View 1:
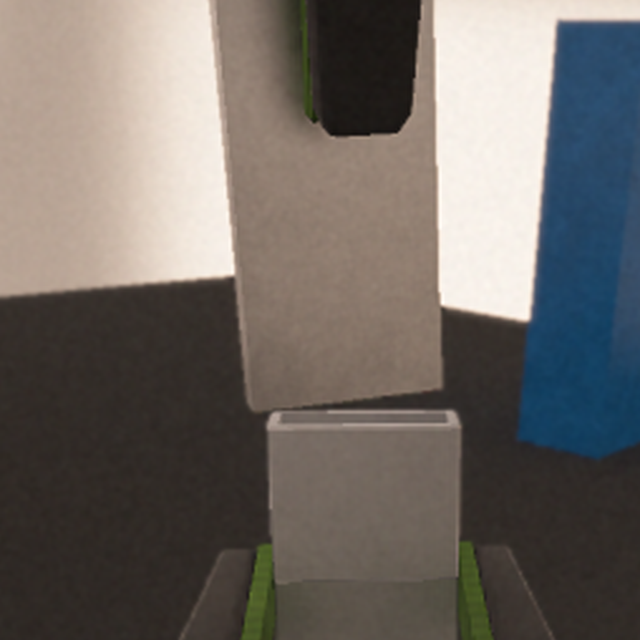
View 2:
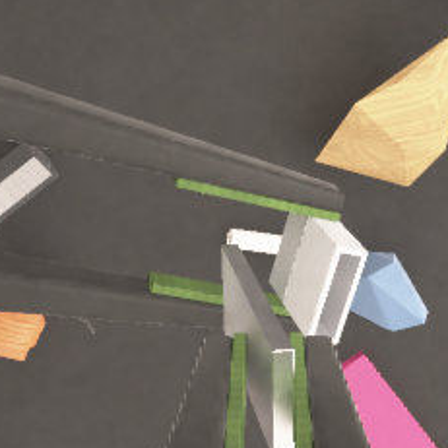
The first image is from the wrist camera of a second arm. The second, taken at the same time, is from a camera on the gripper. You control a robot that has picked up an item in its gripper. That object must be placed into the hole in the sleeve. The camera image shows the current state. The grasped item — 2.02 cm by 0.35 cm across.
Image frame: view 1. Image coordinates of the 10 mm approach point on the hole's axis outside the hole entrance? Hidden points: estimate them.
[363, 343]
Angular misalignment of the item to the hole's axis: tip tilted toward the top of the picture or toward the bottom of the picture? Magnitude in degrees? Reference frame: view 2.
3° down
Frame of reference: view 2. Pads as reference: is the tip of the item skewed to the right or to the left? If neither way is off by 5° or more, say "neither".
Left
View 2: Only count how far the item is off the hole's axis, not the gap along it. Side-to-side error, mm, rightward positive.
-27 mm
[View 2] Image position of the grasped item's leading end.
[230, 289]
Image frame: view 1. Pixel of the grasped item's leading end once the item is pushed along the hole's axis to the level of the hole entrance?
[347, 488]
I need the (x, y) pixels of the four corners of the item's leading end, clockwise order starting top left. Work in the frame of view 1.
[247, 404], [431, 381], [442, 390], [253, 414]
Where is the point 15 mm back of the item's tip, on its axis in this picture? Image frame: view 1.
[337, 252]
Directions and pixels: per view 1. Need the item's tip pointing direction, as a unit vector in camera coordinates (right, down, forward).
[0.01, 0.91, 0.41]
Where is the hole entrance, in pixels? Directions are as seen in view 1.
[364, 418]
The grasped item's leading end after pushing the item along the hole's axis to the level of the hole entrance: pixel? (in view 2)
[220, 270]
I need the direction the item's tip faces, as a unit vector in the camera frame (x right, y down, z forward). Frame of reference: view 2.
[-0.28, -0.41, 0.87]
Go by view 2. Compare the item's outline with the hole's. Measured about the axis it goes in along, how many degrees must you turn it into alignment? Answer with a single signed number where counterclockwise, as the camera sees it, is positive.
-16 degrees
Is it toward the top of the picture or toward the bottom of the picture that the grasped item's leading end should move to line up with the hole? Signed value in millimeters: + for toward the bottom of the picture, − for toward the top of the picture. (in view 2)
11
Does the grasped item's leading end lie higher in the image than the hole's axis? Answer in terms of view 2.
Yes
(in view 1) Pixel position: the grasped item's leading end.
[346, 397]
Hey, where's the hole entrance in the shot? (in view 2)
[337, 297]
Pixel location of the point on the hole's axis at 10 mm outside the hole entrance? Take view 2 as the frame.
[351, 315]
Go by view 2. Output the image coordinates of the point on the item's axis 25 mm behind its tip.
[253, 338]
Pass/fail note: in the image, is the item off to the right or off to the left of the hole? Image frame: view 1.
Off to the left
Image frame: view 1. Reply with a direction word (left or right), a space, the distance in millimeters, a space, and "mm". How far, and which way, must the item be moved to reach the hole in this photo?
right 2 mm
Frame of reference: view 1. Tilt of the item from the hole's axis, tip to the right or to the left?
Right
